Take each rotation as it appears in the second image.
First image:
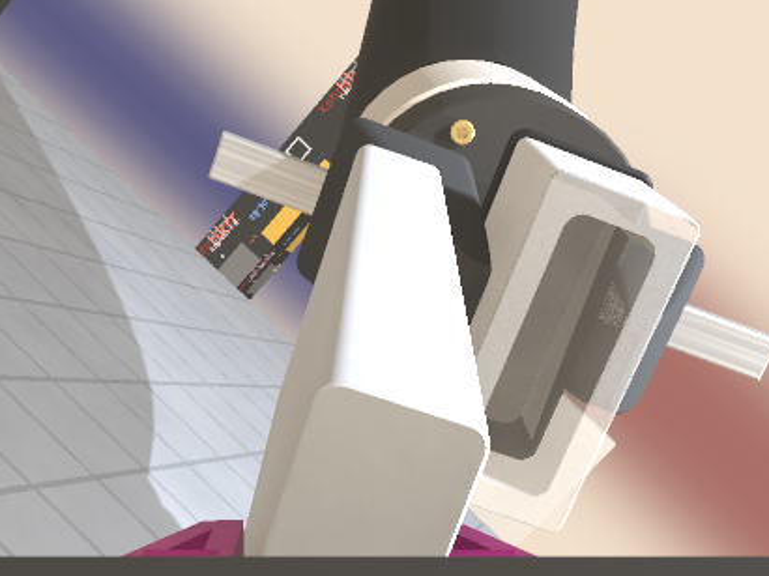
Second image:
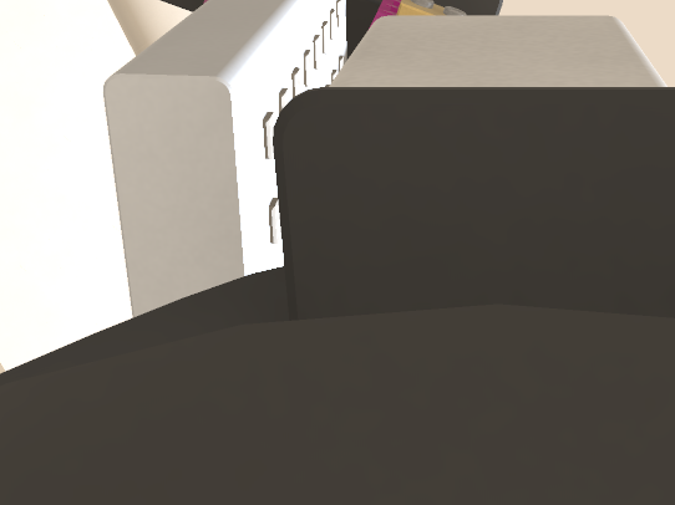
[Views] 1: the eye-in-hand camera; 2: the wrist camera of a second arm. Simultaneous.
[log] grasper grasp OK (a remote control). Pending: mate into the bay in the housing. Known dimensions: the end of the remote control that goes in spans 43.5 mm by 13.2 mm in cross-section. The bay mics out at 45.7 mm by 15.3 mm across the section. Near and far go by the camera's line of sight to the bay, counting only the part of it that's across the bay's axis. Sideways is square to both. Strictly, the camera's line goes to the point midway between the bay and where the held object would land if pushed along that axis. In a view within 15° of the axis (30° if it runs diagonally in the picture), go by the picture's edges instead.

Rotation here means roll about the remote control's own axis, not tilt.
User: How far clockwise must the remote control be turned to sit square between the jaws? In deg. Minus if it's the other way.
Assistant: 18
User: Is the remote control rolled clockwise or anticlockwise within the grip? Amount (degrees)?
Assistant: Anticlockwise, 18°
